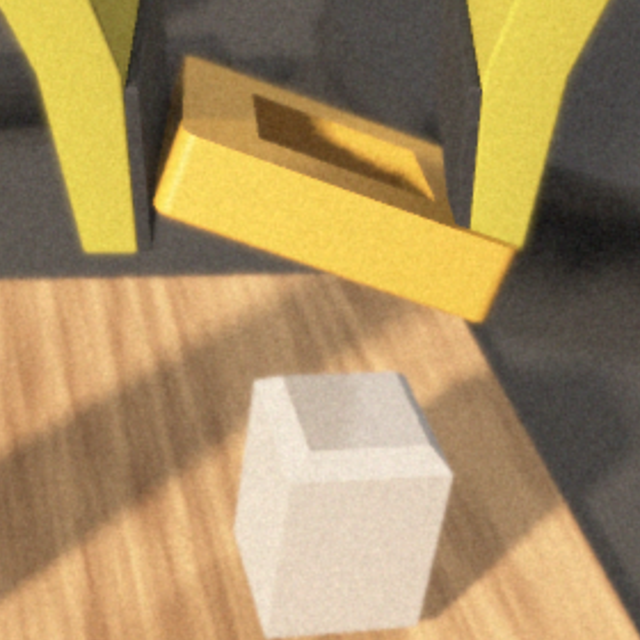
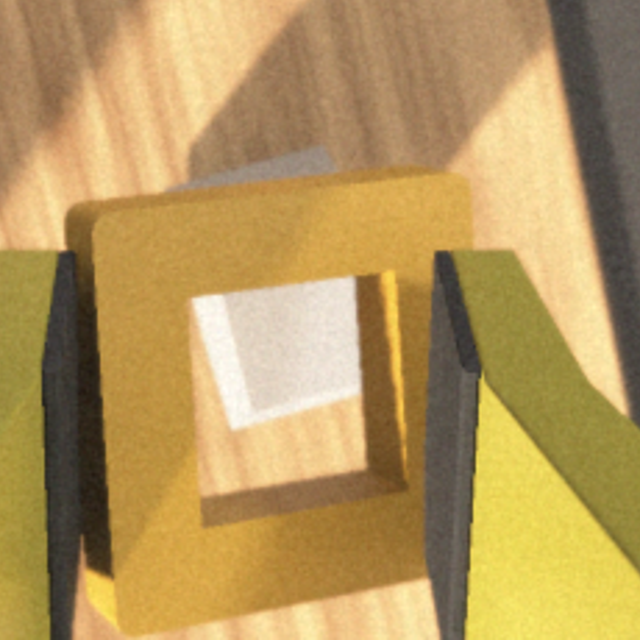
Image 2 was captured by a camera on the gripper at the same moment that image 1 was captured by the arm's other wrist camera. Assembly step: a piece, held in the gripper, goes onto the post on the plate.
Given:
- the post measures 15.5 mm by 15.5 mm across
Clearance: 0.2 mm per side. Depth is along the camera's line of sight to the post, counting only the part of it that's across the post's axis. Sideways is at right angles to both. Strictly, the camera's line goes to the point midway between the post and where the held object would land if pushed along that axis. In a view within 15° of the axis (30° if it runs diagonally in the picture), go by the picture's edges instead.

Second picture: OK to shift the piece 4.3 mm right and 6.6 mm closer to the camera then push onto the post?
No. That move goes the wrong way. Swing the piece's rear end 18° left and 7° farther from the camera, pivoting on its leading end. Turn it 13° counterclockwise, as seen from its rear end. Shift the piece 4.3 mm right and 6.6 mm farther from the camera. Then slide it straight on.
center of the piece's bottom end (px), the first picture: (311, 216)
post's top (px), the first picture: (354, 409)
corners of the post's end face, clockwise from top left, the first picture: (281, 375), (395, 371), (430, 445), (309, 451)
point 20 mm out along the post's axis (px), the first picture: (388, 226)
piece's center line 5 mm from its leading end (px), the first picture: (332, 166)
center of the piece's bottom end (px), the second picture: (261, 377)
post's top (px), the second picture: (302, 334)
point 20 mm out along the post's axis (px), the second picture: (351, 446)
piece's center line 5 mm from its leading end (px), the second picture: (289, 391)
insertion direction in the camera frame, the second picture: [-0.13, -0.23, 0.97]
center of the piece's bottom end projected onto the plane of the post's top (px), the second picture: (228, 286)
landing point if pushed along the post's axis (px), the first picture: (287, 373)
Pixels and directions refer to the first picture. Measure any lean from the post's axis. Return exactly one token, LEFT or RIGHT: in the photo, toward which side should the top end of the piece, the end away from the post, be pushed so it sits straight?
LEFT
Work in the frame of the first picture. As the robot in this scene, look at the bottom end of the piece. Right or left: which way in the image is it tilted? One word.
left
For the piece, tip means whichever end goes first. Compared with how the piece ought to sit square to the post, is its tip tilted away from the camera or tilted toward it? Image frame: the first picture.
Toward it
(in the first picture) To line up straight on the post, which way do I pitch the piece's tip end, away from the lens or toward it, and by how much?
Away from the lens, 14°
